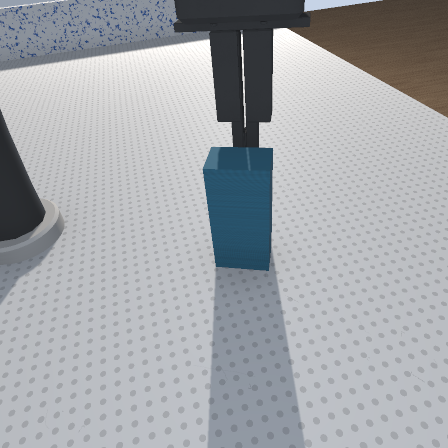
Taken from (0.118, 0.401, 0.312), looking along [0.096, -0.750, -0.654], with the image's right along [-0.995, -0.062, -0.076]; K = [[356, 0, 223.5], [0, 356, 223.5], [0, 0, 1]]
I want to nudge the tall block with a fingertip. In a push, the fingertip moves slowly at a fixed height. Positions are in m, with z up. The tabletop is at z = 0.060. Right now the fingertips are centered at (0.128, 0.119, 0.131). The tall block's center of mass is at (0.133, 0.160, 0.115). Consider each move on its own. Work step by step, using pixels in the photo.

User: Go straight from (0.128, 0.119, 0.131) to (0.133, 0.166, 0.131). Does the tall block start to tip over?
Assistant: Center of mass: (241, 212)
Path: (247, 170) to (240, 201)
The push is 0.071 m up, and the edge of the base is 0.017 m past the center of mass.
Tipping takes table friction over about 0.2, and most tables have more.
Answer: Yes

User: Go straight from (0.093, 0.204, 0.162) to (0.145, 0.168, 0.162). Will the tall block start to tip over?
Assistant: Center of mass: (241, 212)
Path: (295, 198) to (222, 171)
The push is 0.102 m up, and the edge of the base is 0.019 m past the center of mass.
Tipping takes table friction over about 0.2, and most tables have more.
Answer: Yes
